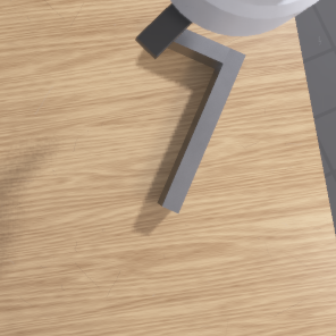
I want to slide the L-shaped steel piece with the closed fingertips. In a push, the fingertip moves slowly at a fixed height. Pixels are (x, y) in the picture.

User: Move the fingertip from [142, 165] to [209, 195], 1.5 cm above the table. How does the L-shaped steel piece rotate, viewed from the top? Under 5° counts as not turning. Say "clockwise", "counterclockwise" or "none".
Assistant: counterclockwise

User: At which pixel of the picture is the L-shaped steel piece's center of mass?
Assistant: [198, 106]

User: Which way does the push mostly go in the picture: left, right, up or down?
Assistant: right
